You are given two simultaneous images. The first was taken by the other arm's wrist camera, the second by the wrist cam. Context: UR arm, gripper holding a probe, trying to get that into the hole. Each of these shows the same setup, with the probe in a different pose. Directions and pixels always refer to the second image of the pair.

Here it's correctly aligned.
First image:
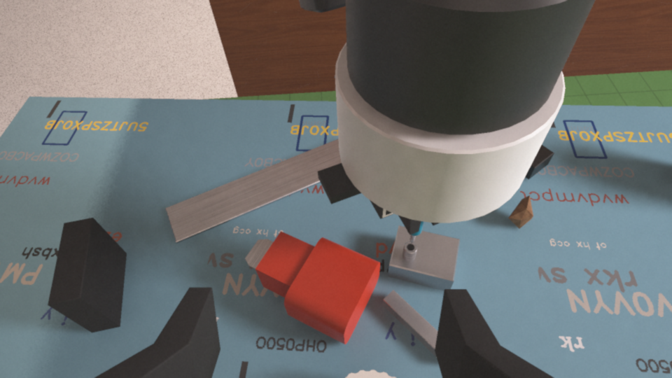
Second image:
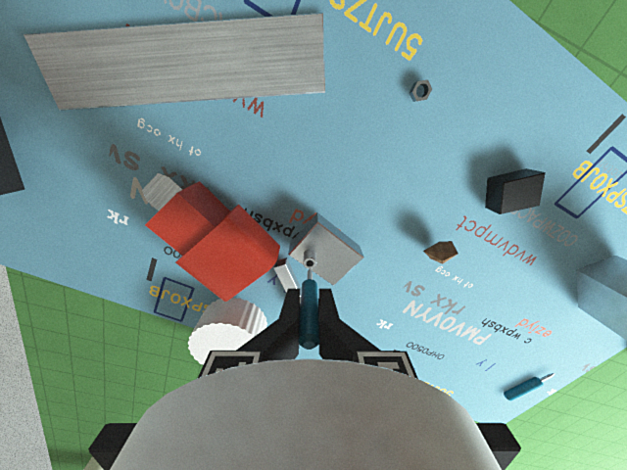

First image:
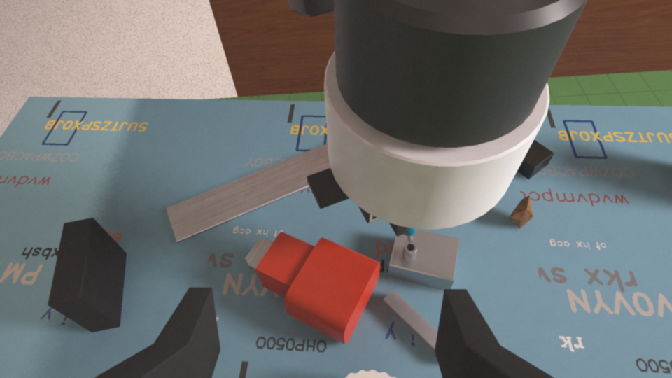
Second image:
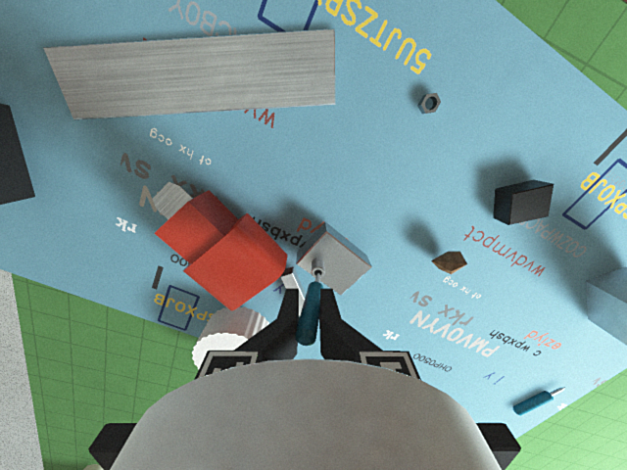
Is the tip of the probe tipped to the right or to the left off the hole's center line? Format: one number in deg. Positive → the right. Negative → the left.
7
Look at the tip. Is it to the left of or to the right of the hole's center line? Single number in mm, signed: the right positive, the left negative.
0.6
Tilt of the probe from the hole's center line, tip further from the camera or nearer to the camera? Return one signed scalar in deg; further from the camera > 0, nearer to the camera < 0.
5
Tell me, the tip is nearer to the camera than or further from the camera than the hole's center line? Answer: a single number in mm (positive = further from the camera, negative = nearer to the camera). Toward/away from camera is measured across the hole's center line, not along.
-1.3
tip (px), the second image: (319, 273)
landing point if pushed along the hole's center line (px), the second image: (318, 271)
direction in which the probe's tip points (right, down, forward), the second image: [0.13, -0.33, 0.93]

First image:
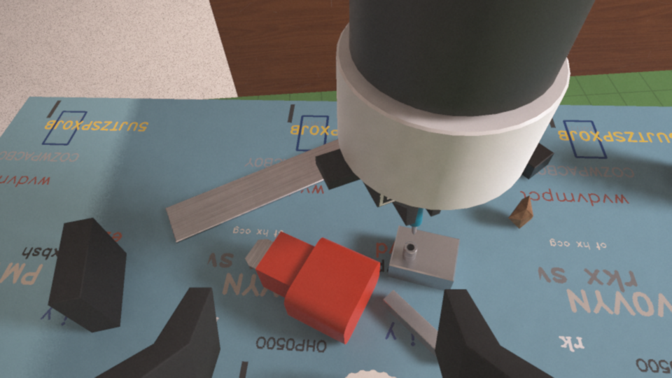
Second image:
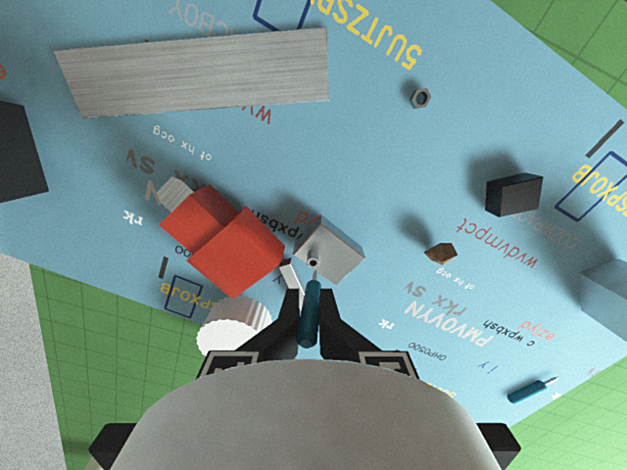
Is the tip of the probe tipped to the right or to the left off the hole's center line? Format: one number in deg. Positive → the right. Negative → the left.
4
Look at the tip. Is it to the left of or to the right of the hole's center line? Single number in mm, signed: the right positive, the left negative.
2.0
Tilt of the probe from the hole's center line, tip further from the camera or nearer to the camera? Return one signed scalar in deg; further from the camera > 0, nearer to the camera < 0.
1
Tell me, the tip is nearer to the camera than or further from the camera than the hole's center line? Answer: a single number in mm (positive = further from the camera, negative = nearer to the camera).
-2.1
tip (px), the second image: (316, 269)
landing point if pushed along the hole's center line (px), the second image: (316, 260)
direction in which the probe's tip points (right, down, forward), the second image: [0.08, -0.40, 0.91]

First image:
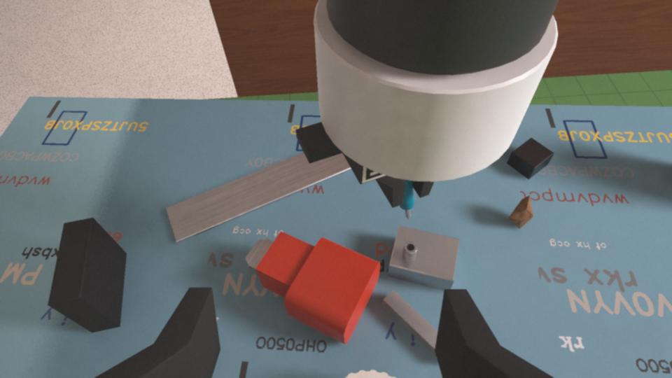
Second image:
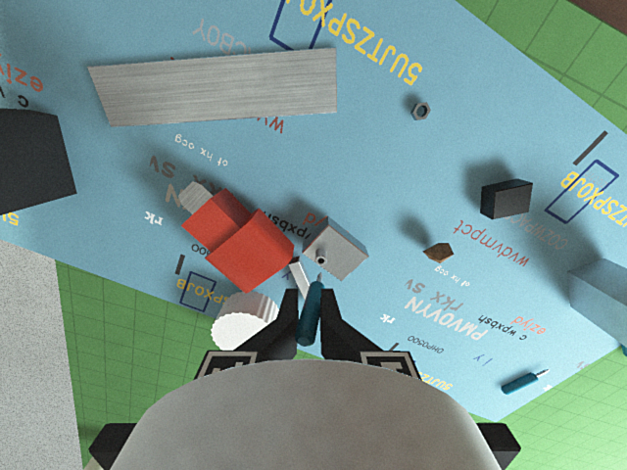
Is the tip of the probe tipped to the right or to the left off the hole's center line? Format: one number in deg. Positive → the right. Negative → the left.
8
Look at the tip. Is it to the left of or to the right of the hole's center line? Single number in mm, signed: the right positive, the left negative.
-0.2
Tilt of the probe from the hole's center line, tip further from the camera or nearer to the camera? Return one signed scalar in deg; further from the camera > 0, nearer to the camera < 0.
5
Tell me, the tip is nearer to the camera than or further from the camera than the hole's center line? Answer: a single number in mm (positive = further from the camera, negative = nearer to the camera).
-6.7
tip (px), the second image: (320, 272)
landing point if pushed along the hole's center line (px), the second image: (320, 253)
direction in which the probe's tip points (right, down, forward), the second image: [0.16, -0.35, 0.92]

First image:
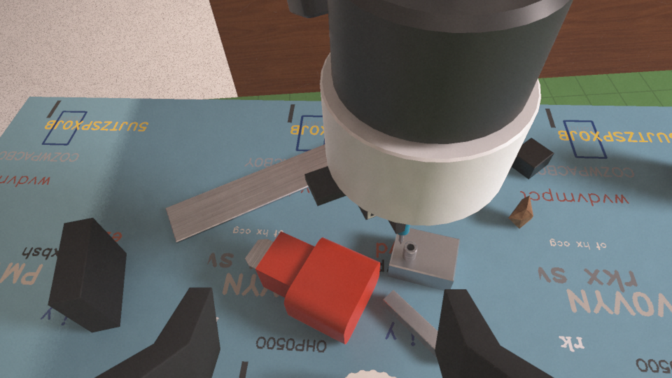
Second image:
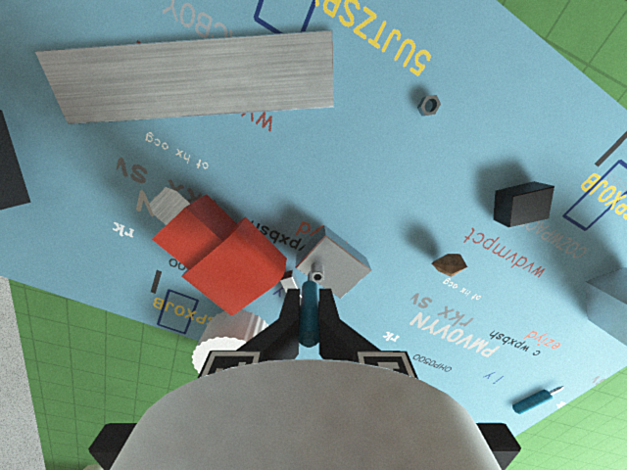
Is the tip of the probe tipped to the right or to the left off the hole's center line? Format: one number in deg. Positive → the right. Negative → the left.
0
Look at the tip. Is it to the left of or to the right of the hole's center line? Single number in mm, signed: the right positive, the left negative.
-4.6
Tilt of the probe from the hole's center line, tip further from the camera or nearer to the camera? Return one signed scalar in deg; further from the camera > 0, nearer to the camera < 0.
2
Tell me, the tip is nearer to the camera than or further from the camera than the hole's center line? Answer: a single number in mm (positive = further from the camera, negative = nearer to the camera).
-4.8
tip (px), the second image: (310, 271)
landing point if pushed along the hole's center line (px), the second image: (310, 271)
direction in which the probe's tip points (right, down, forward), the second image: [0.00, -0.37, 0.93]

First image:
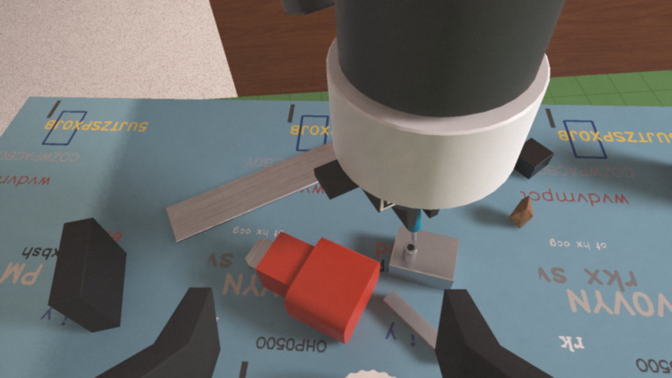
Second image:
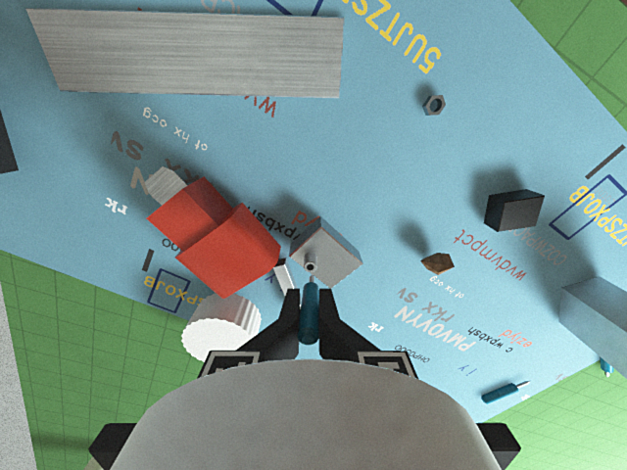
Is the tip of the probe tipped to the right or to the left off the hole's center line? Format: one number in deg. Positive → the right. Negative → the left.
2
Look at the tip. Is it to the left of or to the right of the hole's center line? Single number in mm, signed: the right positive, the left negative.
1.1
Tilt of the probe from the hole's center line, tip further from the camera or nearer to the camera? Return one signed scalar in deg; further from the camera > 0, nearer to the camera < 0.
10
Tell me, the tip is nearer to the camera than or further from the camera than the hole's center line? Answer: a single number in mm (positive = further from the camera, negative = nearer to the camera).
1.2
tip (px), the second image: (312, 274)
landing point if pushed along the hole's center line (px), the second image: (312, 268)
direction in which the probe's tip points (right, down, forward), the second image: [0.02, -0.31, 0.95]
